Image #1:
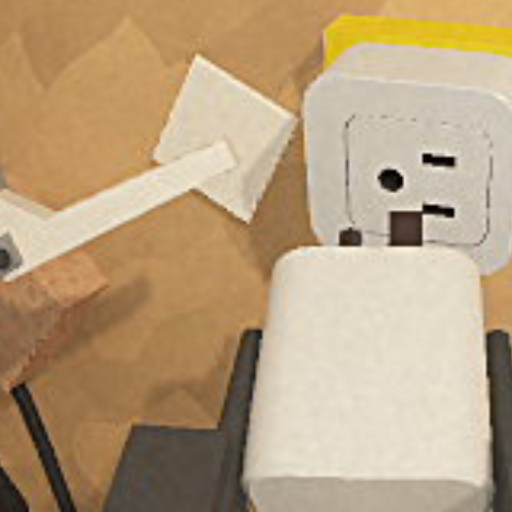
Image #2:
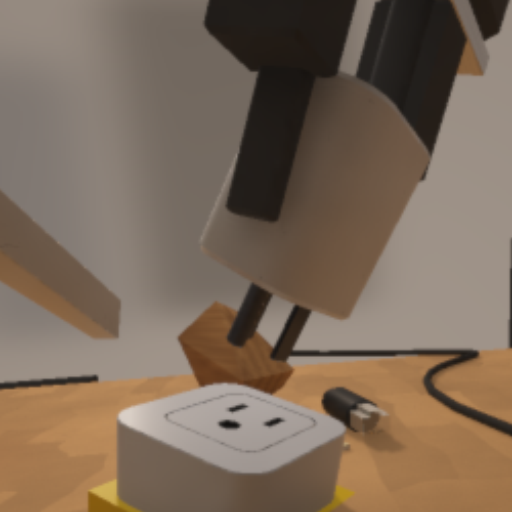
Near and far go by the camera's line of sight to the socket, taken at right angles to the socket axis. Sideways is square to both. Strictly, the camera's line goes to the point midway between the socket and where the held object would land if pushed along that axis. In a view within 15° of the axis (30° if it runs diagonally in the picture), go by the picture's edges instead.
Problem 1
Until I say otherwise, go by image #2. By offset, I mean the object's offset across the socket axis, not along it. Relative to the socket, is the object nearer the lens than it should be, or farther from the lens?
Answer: Nearer
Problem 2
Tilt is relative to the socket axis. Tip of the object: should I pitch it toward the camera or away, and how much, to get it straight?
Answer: Away, 4°
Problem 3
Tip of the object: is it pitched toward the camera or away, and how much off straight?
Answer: Toward, 4°
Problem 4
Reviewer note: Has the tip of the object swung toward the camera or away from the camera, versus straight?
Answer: The tip has swung 4° toward the camera.
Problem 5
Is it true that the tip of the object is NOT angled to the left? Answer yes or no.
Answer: no
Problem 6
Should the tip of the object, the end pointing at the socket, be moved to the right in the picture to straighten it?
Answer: Yes
